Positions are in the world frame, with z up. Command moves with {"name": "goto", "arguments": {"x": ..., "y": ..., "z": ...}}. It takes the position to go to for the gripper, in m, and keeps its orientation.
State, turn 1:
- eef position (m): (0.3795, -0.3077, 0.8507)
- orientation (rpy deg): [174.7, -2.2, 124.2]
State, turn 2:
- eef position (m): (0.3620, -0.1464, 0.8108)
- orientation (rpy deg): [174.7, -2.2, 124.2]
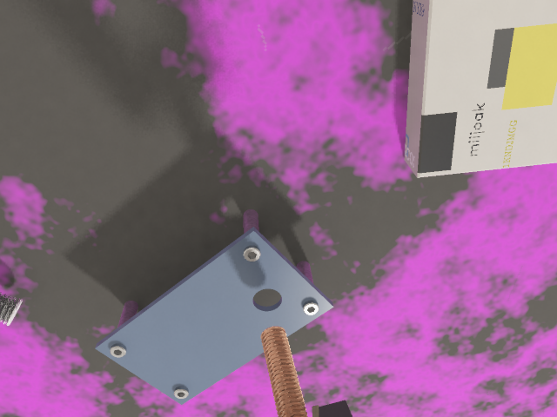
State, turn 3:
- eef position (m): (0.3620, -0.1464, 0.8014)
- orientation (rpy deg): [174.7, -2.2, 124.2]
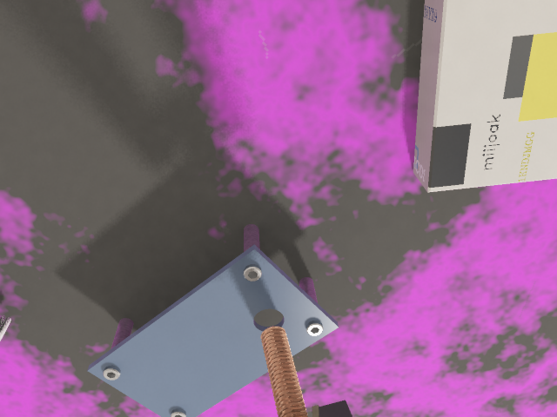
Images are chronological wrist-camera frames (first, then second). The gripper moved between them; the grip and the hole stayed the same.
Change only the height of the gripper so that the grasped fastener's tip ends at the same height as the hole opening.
{"name": "goto", "arguments": {"x": 0.3620, "y": -0.1464, "z": 0.7992}}
